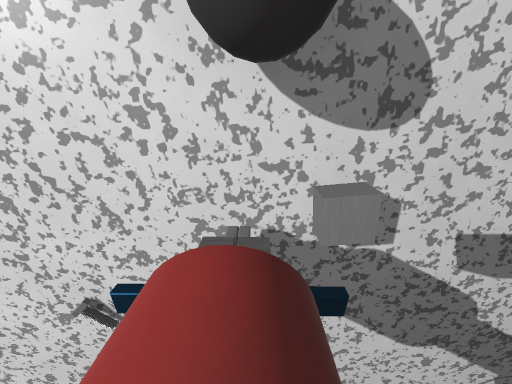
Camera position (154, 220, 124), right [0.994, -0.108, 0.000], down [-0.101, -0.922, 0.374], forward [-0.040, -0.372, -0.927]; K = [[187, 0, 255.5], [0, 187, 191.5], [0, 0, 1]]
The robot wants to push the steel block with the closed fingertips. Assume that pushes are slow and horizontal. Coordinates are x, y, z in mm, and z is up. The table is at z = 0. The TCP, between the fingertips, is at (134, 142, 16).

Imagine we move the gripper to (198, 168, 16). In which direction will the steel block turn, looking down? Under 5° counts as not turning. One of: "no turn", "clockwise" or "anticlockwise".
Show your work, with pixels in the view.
The push goes from (239, 239) to (334, 197).
In the view, it goes mostly right.
The center of mass is at (343, 213). Projected to the push's height, it's at (346, 217).
The push's line passes above the center of mass.
Pushing right, above the center of mass, turns it clockwise.
Answer: clockwise

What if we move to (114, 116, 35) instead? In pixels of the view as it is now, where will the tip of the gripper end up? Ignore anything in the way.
(213, 292)
